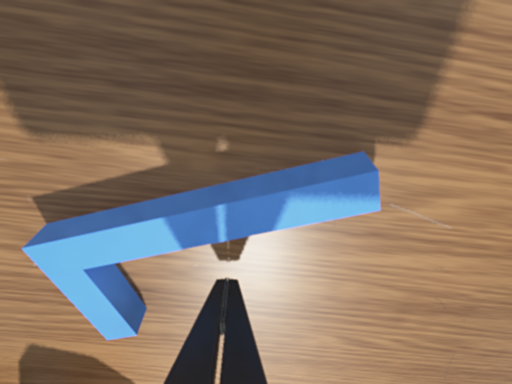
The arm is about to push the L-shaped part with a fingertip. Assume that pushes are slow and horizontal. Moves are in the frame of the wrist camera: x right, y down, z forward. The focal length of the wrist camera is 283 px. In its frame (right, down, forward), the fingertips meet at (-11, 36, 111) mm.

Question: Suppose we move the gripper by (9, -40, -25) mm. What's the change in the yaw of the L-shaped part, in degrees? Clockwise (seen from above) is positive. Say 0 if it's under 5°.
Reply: -17

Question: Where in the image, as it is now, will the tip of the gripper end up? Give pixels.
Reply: (250, 179)

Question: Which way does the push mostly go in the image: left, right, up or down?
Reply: up

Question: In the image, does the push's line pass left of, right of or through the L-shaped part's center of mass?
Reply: Right of it
